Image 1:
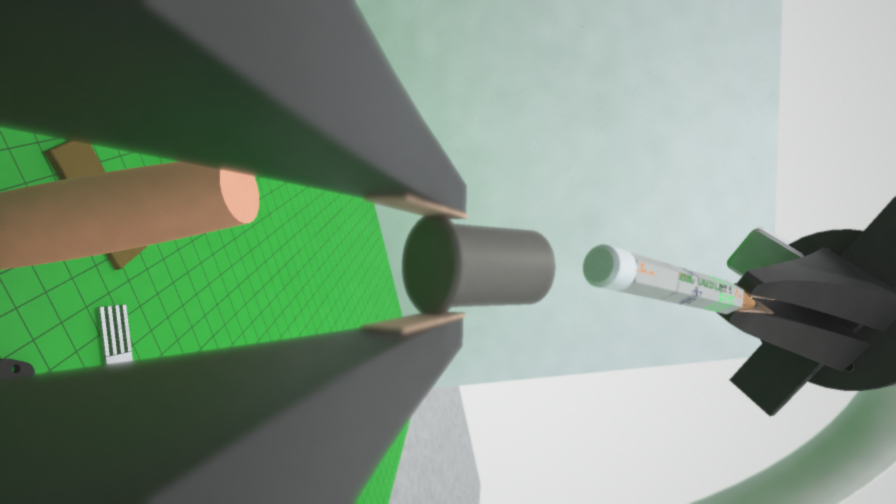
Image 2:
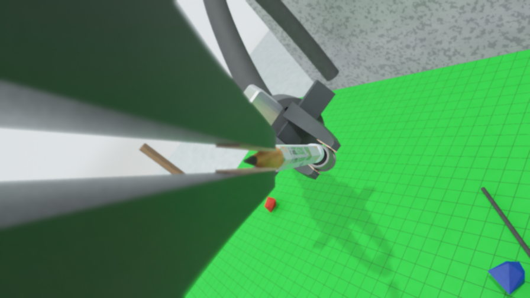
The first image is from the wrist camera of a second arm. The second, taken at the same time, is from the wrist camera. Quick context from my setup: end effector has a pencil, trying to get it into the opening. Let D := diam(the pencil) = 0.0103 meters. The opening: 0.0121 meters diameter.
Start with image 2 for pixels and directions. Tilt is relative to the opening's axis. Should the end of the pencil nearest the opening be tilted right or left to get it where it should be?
left

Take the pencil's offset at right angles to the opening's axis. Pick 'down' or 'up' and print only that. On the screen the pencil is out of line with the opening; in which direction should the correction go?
up

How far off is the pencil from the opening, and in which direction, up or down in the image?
1 mm down

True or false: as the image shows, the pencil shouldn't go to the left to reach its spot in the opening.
False

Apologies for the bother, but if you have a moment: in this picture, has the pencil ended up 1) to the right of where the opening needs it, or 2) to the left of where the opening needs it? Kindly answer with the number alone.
1

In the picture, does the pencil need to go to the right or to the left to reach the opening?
It needs to go to the left.

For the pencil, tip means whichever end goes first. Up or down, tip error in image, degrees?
Up 7°

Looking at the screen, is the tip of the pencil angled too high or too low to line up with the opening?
Too high
